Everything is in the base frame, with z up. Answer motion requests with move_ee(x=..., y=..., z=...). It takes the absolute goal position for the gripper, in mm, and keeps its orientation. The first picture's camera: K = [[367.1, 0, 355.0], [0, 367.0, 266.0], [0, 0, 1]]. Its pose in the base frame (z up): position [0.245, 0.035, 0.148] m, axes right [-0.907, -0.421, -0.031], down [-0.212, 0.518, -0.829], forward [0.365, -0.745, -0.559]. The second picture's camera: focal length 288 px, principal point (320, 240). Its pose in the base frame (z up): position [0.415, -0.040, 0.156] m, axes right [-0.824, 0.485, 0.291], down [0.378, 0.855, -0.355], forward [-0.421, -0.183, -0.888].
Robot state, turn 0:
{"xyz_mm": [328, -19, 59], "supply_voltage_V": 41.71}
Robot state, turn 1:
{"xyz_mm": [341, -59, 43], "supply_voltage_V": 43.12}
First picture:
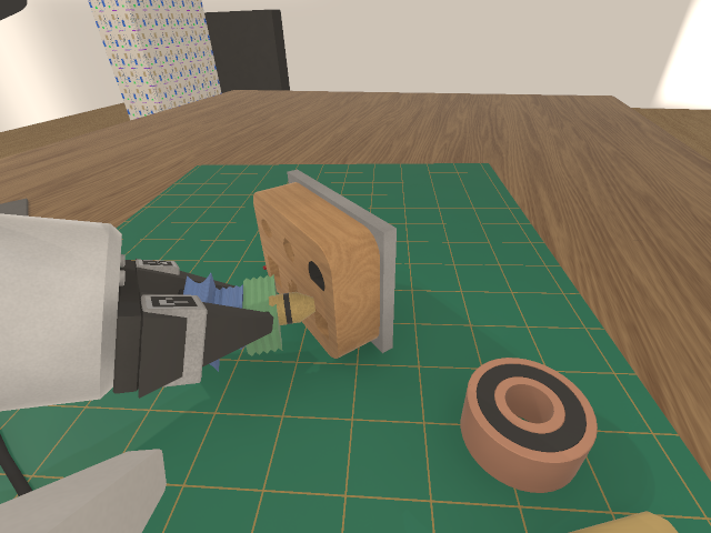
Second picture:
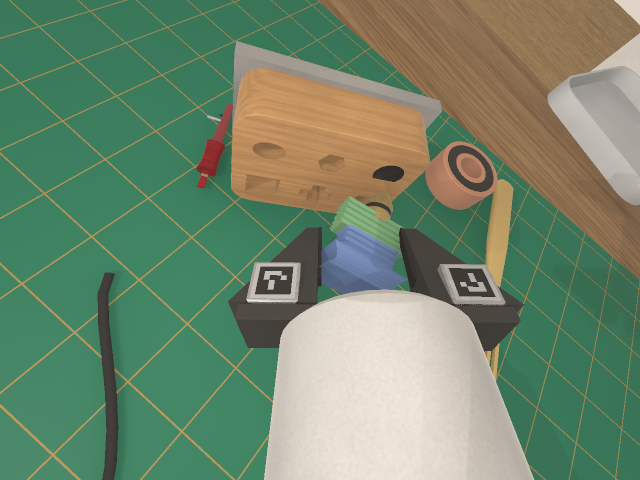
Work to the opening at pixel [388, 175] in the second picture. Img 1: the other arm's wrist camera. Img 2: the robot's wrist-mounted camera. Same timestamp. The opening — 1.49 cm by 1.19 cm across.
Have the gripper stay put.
move_ee(x=341, y=-59, z=43)

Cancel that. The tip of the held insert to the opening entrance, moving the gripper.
move_ee(x=342, y=-64, z=55)

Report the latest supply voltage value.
43.12 V
